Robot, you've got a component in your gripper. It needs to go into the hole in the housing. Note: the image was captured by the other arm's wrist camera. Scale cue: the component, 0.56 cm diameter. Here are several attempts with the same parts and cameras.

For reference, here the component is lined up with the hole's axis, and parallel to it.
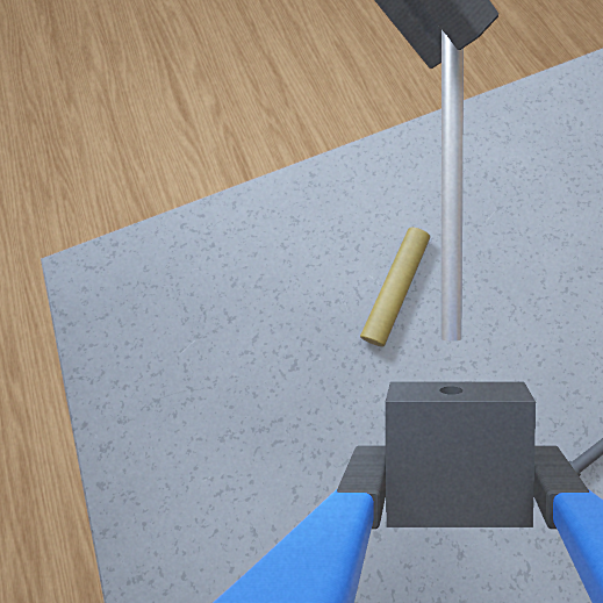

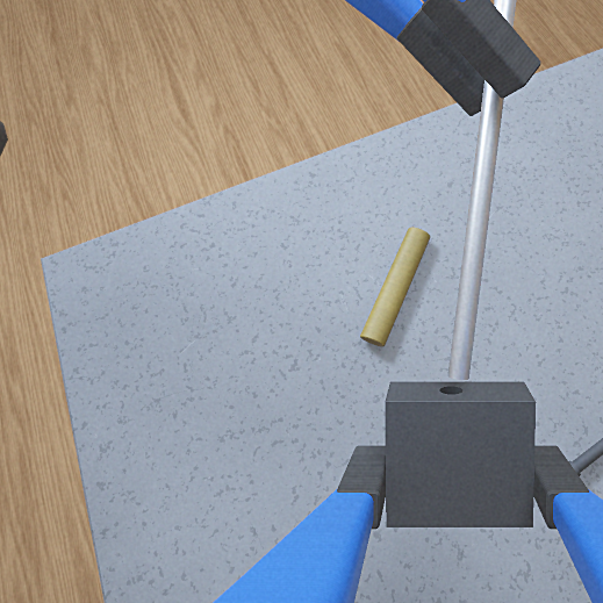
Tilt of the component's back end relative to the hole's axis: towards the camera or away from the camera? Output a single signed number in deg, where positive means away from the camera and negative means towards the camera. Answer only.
6.4

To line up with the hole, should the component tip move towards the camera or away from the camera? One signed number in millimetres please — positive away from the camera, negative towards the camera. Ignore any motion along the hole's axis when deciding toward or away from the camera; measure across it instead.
4

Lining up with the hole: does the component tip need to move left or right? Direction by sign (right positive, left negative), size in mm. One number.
-2

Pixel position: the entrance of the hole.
(451, 390)

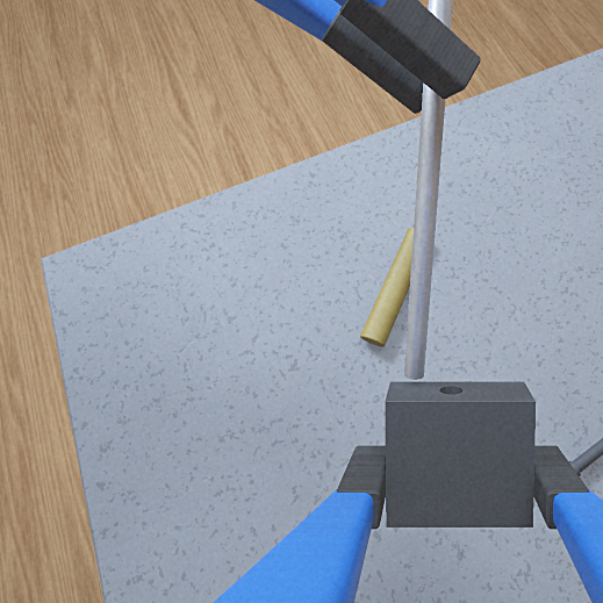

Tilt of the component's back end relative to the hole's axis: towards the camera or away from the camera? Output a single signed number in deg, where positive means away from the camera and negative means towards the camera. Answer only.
-9.0

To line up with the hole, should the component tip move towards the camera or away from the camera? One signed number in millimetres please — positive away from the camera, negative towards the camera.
-5

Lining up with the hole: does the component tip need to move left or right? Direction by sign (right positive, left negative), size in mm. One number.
10

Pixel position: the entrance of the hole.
(451, 390)

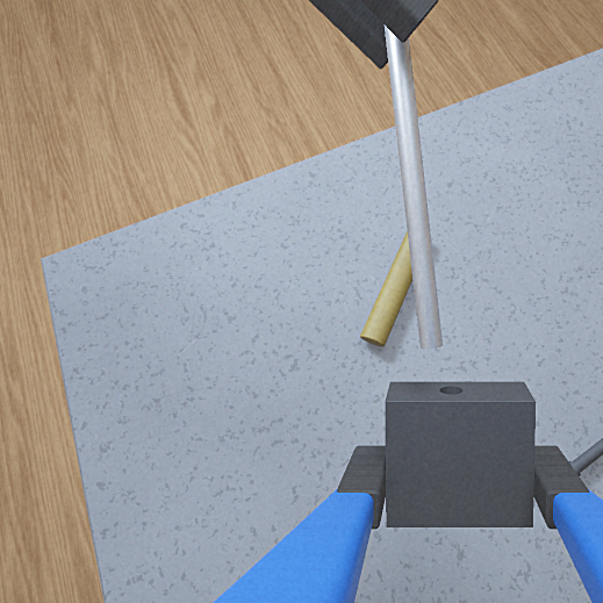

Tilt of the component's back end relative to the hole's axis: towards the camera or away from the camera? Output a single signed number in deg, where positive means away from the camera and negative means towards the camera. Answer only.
3.3

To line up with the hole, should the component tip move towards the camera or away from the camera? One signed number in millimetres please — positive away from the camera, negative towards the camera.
9

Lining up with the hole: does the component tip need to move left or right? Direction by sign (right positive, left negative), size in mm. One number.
5

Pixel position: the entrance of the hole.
(451, 390)

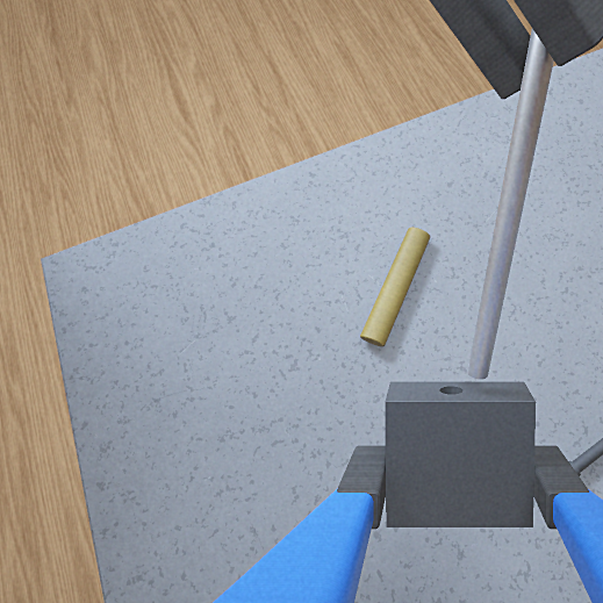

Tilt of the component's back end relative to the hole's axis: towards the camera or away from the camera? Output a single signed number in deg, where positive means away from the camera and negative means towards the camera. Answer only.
-16.1

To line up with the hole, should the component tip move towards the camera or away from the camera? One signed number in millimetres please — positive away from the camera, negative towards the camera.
1

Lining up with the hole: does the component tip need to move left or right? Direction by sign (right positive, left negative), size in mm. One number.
-7

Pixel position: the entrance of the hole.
(451, 390)

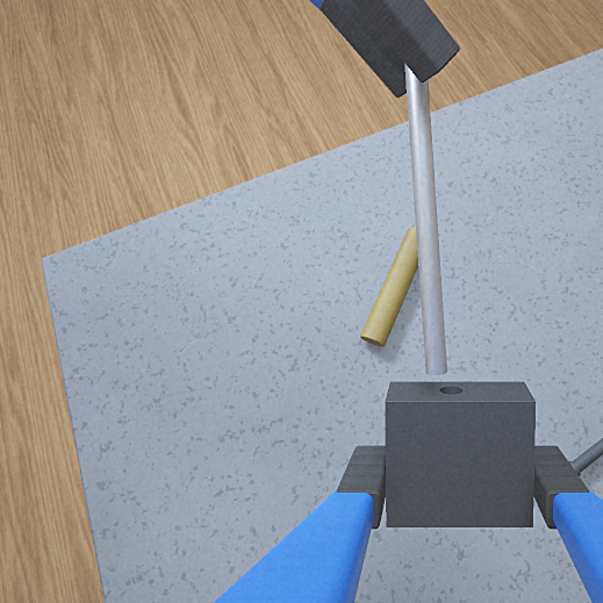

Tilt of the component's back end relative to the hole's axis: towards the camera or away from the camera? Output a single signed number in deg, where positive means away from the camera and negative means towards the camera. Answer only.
1.7

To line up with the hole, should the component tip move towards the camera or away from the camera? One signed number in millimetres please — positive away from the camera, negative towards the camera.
4

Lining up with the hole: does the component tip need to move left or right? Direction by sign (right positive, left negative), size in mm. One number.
4

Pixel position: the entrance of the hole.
(451, 390)

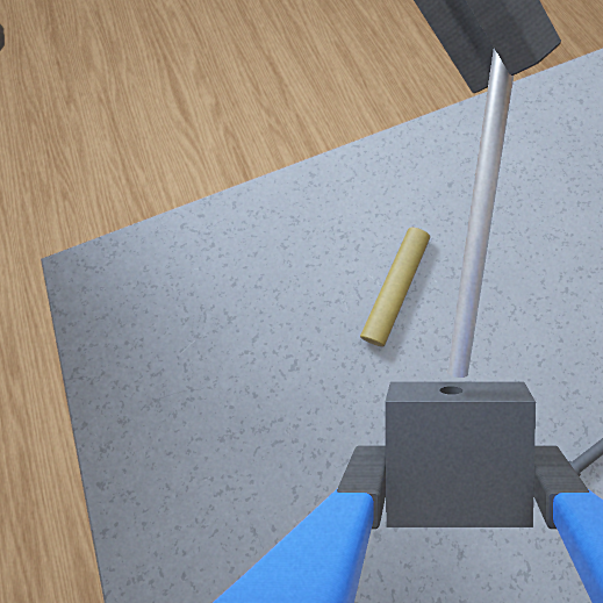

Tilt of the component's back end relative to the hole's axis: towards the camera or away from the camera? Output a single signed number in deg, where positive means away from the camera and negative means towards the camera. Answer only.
-4.4

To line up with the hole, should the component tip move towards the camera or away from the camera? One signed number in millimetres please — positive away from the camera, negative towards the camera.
3

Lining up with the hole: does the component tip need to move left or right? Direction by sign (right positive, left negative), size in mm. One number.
-2

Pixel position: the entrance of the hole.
(451, 390)

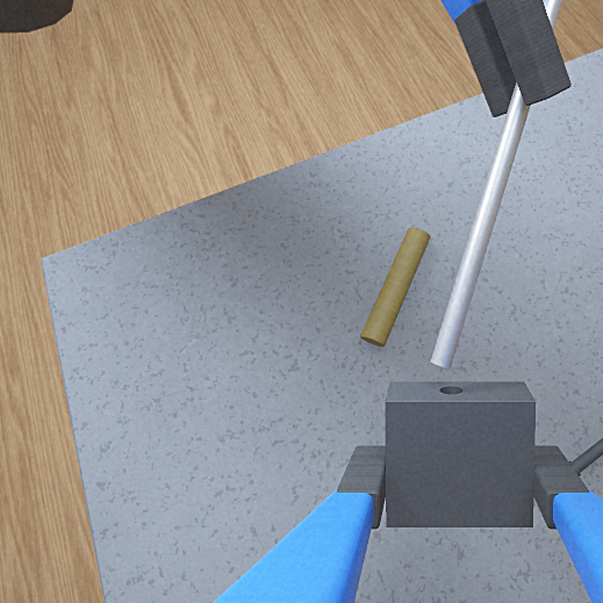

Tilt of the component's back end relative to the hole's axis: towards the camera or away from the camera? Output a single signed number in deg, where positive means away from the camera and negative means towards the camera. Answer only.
8.9

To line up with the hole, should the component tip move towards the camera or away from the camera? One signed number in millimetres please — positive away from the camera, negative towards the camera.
0

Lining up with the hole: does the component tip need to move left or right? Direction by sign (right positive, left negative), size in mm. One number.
3

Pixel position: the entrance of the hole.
(451, 390)
